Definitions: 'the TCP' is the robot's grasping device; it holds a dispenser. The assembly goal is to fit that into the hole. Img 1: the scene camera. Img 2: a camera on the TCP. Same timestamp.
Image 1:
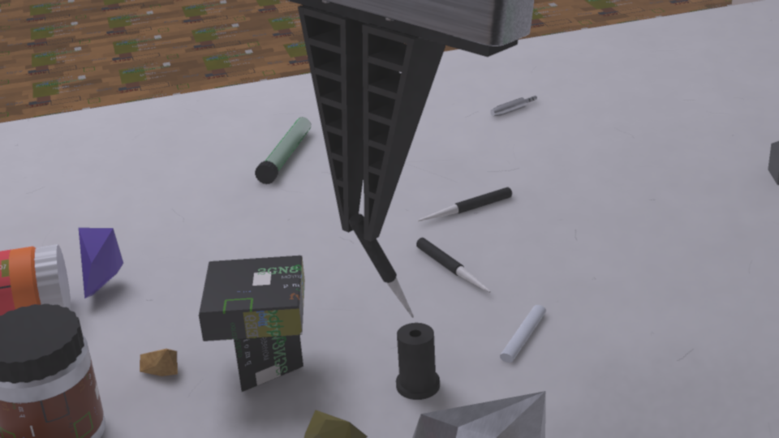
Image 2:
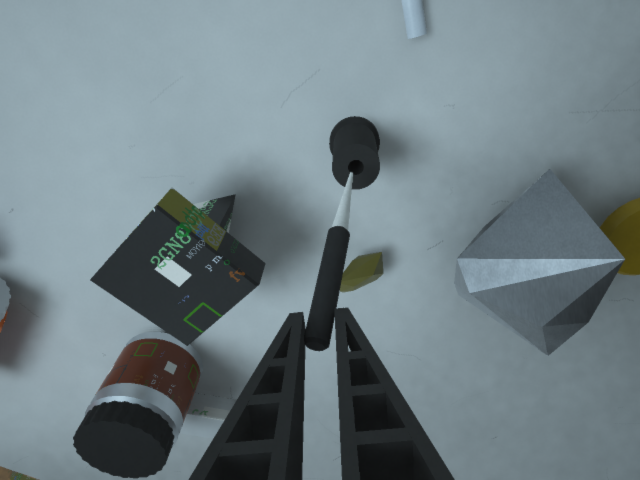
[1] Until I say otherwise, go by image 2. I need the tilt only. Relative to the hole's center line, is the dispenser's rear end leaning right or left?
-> Left

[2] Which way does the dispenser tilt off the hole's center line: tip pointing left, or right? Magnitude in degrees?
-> 10° right

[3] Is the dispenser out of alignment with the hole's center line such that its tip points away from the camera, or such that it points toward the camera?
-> Toward

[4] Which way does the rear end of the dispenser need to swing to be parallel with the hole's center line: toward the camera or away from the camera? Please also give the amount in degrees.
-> 20° toward

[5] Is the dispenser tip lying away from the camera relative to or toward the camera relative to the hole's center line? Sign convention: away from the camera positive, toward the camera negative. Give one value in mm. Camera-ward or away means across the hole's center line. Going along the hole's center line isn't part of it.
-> -1.0

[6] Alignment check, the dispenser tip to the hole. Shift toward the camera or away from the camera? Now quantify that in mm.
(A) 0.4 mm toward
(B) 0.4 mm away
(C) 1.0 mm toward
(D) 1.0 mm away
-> D

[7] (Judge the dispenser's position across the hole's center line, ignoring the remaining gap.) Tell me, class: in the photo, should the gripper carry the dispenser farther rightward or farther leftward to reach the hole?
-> It should carry it farther rightward.

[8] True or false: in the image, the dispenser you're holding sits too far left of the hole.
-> True
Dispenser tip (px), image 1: (412, 316)
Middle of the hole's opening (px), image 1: (415, 333)
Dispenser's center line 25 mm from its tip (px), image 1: (393, 284)
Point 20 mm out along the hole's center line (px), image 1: (413, 300)
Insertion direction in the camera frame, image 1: [0.05, 0.87, 0.50]
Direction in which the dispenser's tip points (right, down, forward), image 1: [0.39, 0.70, 0.59]
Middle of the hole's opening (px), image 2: (355, 167)
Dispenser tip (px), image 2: (351, 173)
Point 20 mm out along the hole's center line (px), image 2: (357, 187)
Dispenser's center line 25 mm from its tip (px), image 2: (341, 222)
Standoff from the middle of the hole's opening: 8.9 mm
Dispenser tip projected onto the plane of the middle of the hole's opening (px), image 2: (351, 165)
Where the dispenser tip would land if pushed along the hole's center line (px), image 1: (413, 331)
